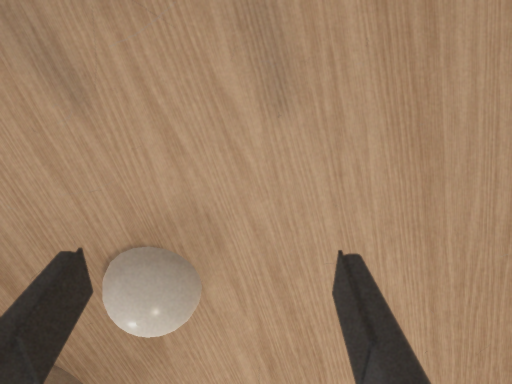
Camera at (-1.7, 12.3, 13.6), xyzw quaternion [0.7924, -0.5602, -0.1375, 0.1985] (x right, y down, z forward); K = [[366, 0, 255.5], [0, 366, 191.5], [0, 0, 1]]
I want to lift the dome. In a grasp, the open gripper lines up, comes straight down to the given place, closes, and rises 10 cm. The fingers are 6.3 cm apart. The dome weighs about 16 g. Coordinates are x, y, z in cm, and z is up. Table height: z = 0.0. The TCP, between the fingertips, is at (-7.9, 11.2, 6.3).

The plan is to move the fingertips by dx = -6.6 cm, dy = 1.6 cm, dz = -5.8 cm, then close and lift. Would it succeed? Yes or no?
Yes

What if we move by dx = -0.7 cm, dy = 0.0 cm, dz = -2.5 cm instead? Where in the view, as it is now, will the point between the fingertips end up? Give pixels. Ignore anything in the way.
(213, 236)

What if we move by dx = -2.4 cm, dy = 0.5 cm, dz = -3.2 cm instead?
(188, 257)

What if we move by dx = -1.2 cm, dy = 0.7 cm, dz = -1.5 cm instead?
(183, 261)

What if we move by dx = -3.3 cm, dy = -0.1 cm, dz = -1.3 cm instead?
(189, 319)

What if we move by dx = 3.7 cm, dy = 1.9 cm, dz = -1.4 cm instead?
(185, 96)

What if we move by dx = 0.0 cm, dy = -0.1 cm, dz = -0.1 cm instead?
(217, 269)

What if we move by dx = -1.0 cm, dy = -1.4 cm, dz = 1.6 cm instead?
(250, 362)
